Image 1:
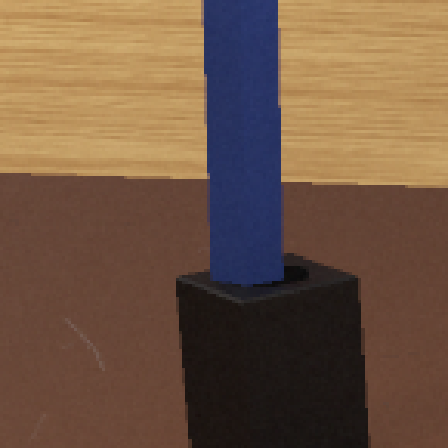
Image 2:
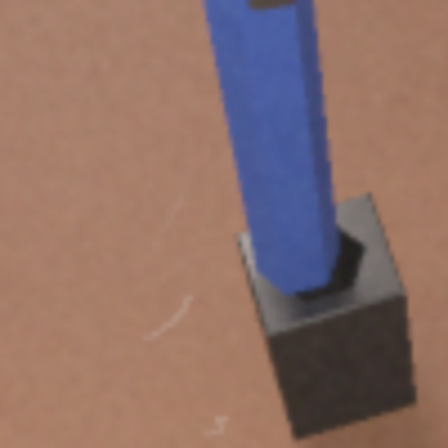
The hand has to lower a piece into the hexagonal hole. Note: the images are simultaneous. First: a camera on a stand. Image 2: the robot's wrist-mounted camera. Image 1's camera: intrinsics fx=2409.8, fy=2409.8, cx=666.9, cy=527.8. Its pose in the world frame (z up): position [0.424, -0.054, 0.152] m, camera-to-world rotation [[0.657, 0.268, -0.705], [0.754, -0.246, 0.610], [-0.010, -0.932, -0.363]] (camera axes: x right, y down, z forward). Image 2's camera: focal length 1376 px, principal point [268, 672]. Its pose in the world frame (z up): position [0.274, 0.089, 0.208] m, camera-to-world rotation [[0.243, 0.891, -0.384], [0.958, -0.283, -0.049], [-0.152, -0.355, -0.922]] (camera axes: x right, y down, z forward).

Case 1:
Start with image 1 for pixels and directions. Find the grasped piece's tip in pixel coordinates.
[247, 274]

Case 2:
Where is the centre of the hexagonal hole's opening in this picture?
[267, 275]

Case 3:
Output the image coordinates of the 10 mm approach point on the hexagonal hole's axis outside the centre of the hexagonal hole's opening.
[261, 197]

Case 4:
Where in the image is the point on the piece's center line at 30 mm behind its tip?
[241, 35]

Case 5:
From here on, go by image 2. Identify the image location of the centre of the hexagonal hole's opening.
[318, 261]

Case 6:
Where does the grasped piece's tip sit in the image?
[297, 259]

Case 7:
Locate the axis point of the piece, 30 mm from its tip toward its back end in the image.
[270, 75]

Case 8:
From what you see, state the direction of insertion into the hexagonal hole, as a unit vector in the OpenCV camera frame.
[0.15, 0.36, 0.92]

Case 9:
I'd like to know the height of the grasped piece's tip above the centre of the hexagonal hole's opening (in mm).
0 mm

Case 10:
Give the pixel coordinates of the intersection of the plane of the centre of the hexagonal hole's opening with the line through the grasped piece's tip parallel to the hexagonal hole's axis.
[298, 261]

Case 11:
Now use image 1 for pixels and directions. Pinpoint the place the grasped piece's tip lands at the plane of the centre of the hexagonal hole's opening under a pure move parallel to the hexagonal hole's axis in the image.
[247, 277]

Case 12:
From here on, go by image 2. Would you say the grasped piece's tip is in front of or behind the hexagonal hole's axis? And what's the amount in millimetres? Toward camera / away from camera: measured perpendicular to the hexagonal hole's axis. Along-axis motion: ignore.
Behind, 1 mm

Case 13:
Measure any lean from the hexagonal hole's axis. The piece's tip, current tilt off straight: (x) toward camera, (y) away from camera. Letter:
y

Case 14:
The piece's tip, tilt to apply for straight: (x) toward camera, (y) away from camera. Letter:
x

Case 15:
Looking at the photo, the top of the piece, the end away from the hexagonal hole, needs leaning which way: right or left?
left

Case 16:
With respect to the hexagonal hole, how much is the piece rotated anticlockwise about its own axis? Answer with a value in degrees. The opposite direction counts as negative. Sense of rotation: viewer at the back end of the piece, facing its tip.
-1

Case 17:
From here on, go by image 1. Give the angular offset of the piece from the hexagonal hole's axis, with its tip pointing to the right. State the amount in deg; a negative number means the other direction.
-3

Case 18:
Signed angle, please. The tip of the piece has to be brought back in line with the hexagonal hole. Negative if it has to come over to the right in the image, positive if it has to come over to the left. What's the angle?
-3°
